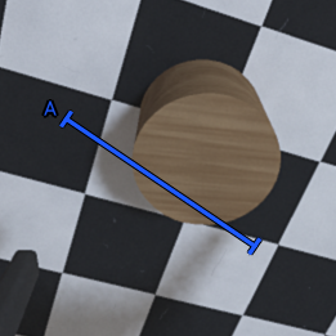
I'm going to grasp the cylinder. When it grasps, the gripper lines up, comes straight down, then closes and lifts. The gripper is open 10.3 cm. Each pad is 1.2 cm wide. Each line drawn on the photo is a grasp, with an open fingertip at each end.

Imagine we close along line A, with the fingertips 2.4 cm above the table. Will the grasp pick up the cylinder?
No.
